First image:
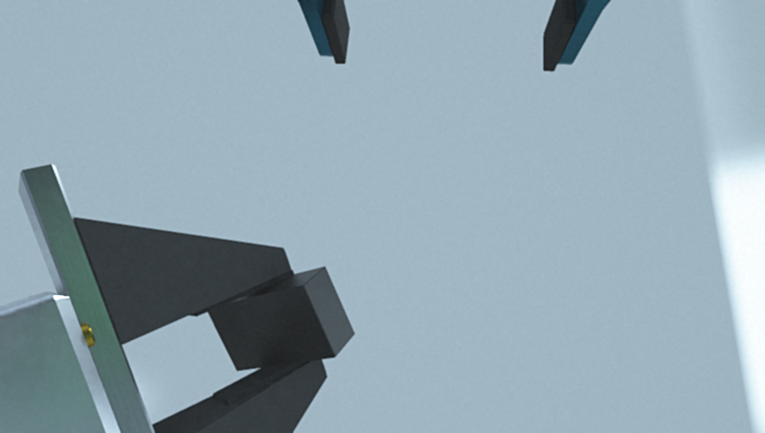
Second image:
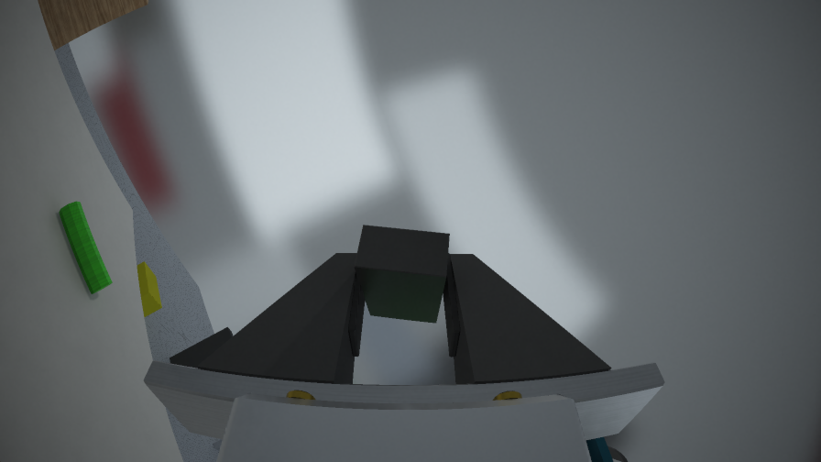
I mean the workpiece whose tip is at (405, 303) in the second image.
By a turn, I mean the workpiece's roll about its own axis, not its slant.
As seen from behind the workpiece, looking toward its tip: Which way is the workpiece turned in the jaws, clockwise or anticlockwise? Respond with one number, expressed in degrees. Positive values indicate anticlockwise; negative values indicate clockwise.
-7
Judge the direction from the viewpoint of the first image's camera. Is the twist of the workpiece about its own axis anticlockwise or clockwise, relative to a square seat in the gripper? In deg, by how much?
7° anticlockwise
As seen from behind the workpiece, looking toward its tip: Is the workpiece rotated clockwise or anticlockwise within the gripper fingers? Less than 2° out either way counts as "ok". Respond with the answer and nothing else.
clockwise
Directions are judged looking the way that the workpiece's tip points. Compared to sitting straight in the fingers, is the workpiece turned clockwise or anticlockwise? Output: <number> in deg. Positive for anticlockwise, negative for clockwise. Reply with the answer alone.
-7
